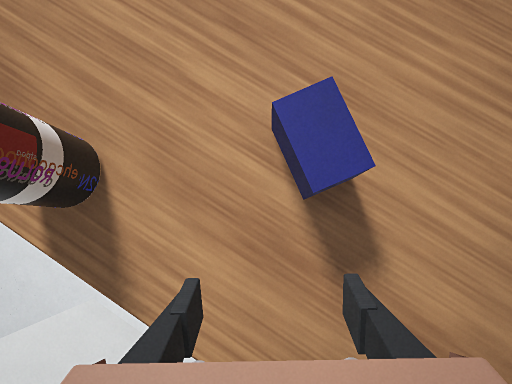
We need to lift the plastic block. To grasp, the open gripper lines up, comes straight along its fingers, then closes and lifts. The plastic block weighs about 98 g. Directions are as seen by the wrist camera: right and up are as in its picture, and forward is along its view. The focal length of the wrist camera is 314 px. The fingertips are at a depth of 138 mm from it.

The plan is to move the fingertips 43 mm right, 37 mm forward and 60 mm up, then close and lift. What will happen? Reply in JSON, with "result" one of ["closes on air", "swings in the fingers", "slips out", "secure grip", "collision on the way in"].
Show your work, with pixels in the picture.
Open fingertips: [289, 169] and [401, 164]
Their height above the table: 49 mm
Way in: clear.
The fingers overlap it by 4 mm from their tips.
They meet a corner or a slope.
That's too steep for friction to hold.
Answer: {"result": "slips out"}

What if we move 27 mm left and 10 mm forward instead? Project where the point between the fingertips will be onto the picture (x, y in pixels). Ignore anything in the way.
[213, 289]

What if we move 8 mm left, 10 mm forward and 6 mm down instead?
[252, 301]
